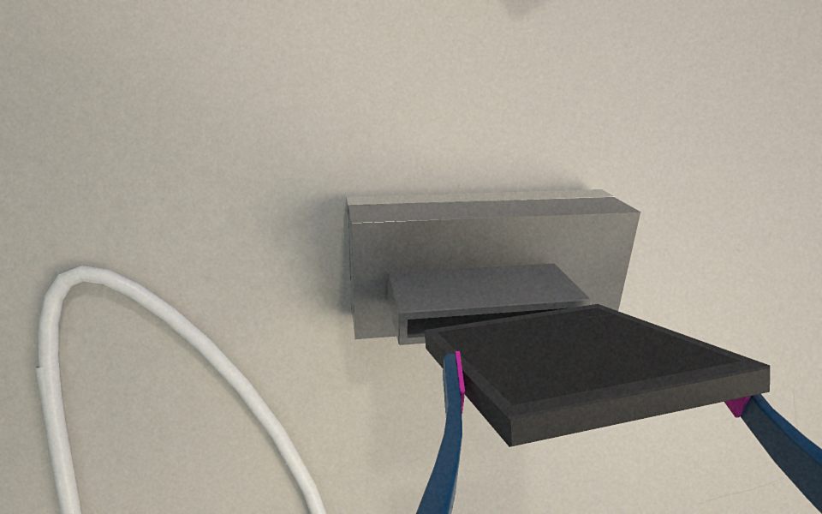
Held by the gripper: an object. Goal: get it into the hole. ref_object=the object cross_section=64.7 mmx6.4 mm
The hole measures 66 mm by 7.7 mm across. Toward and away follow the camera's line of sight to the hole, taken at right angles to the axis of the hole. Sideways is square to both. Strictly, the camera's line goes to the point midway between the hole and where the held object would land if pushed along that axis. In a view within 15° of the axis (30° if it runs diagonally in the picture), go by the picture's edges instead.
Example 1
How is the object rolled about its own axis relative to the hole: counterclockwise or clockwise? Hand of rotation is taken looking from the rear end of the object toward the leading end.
Counterclockwise
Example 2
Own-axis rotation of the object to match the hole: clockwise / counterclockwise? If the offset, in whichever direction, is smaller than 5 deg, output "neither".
neither
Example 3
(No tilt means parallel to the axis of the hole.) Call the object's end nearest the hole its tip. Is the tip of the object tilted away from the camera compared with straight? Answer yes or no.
yes
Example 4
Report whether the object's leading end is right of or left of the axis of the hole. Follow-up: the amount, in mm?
Right, 4.6 mm
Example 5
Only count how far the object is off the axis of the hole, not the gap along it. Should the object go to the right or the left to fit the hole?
It should go to the left.
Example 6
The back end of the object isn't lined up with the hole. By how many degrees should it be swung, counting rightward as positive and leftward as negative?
-12°
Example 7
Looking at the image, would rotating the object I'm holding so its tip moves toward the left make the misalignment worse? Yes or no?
Yes
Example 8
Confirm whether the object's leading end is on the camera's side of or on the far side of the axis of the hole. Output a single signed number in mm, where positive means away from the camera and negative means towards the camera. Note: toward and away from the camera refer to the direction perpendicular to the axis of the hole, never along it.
-0.6
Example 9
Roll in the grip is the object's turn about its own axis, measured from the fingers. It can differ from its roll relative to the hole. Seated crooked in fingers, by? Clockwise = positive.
-6°
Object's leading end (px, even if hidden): (514, 325)
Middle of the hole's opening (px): (497, 322)
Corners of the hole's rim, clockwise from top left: (407, 319), (583, 306), (580, 324), (407, 338)
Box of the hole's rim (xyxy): [407, 306, 583, 338]
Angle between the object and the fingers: 26 deg
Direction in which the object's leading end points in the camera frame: [-0.23, -0.12, 0.97]
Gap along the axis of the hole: 7.3 mm
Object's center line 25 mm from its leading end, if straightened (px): (544, 369)
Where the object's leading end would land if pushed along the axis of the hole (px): (507, 314)
